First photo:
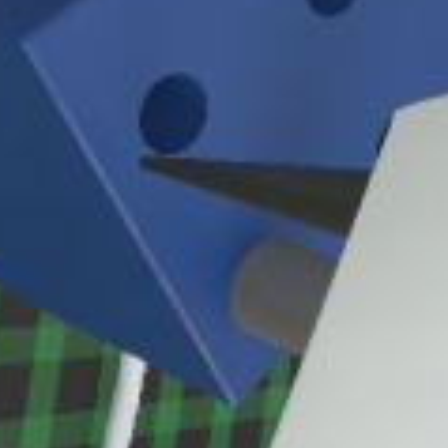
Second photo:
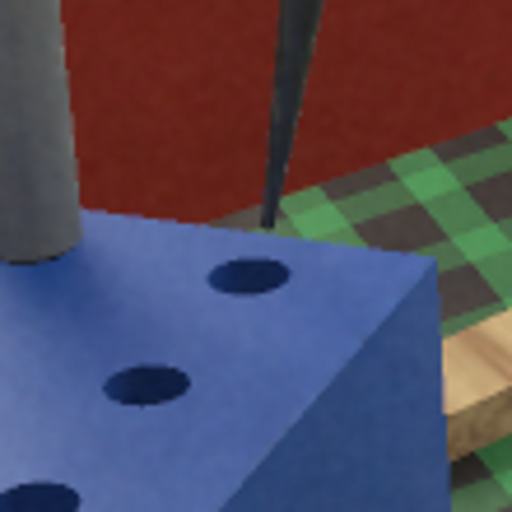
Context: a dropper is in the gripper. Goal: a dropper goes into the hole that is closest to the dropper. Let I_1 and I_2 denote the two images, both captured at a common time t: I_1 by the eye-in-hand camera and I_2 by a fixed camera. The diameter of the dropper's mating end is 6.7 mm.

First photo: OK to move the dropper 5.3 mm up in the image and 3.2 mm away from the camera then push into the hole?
No. Tilt the dropper's back end 5° down in the image and 11° away from the camera, pivoting on its tip. Then make that move, and push it straight in.
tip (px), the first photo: (145, 163)
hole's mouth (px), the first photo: (174, 114)
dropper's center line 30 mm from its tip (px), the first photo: (323, 197)
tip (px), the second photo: (267, 226)
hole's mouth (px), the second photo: (248, 276)
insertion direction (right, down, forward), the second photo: [0.03, 0.84, 0.53]
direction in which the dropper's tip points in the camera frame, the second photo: [-0.17, 0.82, 0.55]
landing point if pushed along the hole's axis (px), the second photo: (269, 249)
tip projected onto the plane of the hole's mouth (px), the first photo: (129, 157)
